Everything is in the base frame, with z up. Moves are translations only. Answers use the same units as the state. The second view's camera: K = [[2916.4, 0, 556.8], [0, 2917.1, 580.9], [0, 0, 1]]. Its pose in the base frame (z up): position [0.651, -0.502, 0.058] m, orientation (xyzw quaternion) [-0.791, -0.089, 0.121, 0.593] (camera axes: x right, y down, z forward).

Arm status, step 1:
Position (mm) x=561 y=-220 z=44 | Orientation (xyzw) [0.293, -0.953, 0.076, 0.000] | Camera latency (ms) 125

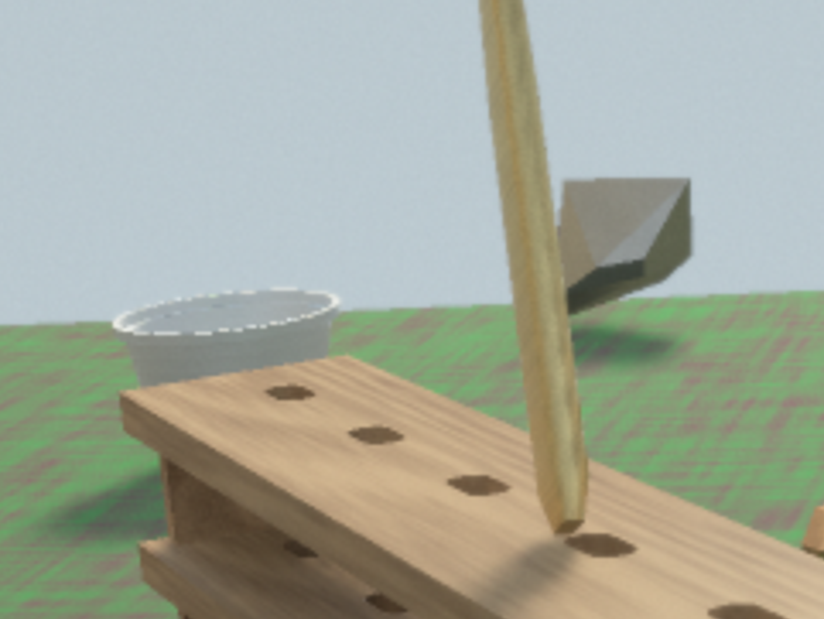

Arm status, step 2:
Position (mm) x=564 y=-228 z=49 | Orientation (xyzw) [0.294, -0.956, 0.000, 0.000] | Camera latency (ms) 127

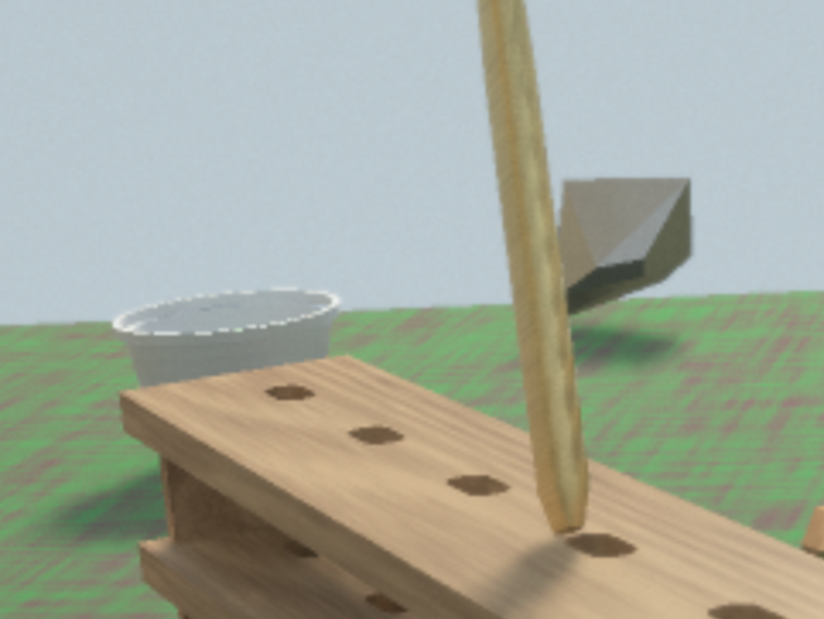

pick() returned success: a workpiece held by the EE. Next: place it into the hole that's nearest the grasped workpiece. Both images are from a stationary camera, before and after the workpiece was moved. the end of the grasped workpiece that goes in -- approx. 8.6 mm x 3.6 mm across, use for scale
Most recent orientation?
[0.294, -0.956, 0.000, 0.000]

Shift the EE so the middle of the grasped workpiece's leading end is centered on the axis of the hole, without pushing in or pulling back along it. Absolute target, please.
x=567 y=-229 z=49
